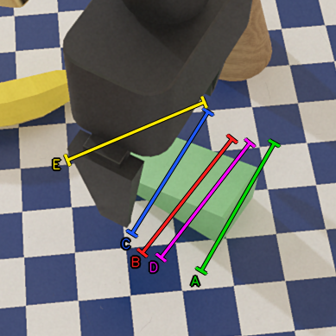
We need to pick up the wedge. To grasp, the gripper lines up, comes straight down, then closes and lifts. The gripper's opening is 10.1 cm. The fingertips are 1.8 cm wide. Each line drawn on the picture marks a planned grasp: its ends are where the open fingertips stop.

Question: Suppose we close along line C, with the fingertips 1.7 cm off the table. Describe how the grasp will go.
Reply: It's held firmly, and lifts cleanly.
